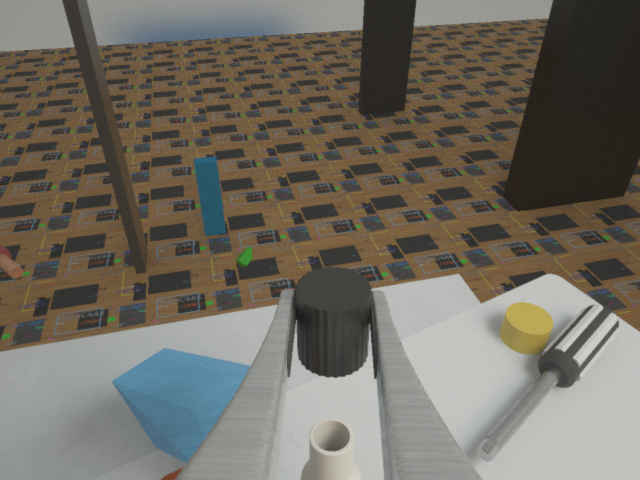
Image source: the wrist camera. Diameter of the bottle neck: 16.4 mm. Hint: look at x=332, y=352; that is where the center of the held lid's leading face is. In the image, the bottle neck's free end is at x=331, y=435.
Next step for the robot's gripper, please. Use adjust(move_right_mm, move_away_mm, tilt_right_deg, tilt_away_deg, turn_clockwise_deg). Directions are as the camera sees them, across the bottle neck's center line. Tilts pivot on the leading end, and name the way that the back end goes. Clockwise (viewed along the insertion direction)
adjust(0.1, 0.6, 0, 0, 0)

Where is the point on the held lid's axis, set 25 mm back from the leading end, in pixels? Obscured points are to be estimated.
x=333, y=288

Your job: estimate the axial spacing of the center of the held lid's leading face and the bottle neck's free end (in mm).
41.5 mm

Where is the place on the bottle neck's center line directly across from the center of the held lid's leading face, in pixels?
x=332, y=350

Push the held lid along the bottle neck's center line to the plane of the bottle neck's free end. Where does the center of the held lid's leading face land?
x=331, y=436

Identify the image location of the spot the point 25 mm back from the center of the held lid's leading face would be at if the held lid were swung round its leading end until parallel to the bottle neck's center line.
x=333, y=289

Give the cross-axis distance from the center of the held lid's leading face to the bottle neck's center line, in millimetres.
0.6 mm
